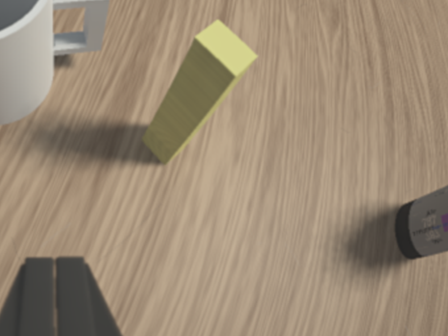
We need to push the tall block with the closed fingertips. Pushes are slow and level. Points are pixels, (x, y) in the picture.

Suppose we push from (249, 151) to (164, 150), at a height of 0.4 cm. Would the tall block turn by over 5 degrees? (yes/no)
yes
